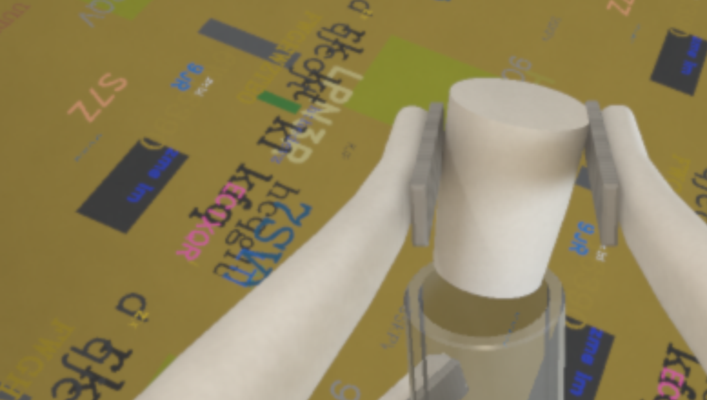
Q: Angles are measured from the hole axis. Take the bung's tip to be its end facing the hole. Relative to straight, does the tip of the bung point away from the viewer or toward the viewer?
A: toward
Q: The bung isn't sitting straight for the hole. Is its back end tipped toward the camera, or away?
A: Away
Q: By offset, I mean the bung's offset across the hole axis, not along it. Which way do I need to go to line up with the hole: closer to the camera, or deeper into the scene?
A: Closer to the camera.
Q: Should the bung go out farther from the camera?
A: No
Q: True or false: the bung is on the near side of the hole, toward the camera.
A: False
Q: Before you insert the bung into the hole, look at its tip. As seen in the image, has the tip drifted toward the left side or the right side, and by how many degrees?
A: The left side, 11 degrees
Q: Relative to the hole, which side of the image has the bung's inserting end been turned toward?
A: Left
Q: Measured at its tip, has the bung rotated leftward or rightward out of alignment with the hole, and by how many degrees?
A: Leftward, 11°
